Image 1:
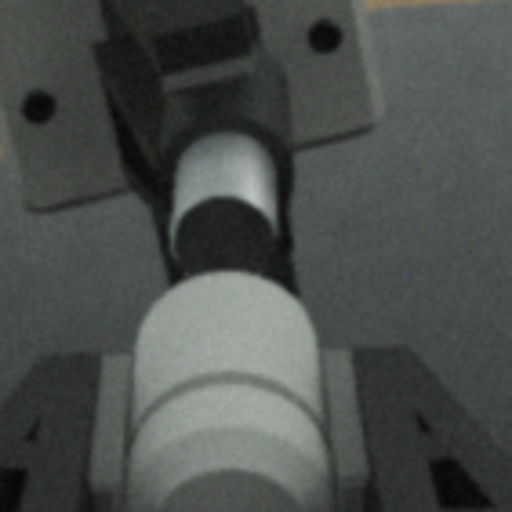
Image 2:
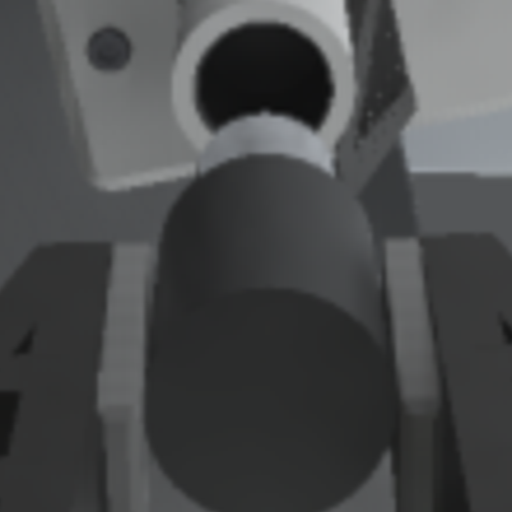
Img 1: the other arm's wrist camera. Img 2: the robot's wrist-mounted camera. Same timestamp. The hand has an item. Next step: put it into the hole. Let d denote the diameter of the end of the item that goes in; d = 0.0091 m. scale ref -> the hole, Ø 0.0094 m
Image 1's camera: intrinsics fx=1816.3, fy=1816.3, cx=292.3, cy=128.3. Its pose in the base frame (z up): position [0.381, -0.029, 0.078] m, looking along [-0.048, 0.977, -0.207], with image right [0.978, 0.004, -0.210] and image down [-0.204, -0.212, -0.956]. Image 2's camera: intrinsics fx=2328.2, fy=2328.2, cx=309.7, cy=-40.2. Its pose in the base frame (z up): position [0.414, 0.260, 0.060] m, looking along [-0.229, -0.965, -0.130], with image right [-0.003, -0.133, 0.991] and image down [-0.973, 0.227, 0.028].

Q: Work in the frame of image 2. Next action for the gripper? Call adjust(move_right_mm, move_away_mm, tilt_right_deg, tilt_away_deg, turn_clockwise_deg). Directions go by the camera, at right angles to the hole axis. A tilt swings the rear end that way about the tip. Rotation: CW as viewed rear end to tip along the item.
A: adjust(-0.1, 0.0, 0, 1, 0)
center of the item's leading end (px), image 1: x=224, y=242
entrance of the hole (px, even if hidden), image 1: x=226, y=354
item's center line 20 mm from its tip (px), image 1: x=227, y=153
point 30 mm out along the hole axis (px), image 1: x=224, y=196
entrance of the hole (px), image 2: x=263, y=88
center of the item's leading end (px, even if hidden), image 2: x=264, y=180
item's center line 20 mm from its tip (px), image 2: x=267, y=292
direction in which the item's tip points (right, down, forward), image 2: [-0.03, -0.22, 0.97]
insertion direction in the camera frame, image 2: [-0.02, -0.24, 0.97]
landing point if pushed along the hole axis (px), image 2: x=264, y=89
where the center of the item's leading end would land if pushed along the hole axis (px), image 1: x=226, y=353
